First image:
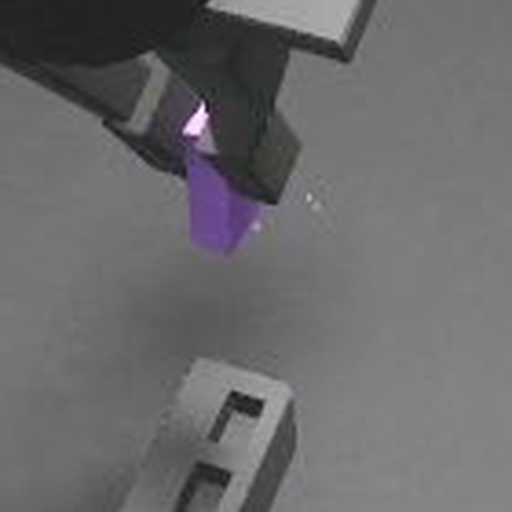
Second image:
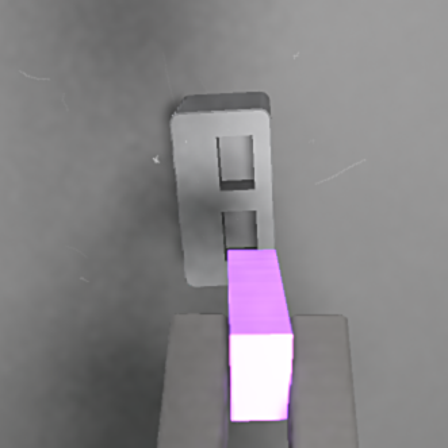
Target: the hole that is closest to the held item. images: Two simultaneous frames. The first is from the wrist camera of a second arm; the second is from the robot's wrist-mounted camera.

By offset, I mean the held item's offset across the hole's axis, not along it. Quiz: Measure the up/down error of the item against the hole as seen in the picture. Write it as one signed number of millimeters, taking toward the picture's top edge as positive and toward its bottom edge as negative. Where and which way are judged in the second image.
-1.0 mm

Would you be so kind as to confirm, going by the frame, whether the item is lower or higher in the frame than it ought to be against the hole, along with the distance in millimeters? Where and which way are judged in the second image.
Lower, 1.0 mm

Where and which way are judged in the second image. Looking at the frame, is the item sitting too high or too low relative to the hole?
Too low

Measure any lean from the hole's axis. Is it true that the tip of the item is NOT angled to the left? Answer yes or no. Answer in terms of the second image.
no

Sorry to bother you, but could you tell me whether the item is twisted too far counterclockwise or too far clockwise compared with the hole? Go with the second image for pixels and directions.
Clockwise

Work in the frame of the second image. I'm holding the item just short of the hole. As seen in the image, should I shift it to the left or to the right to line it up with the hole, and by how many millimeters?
To the left, 5.9 mm
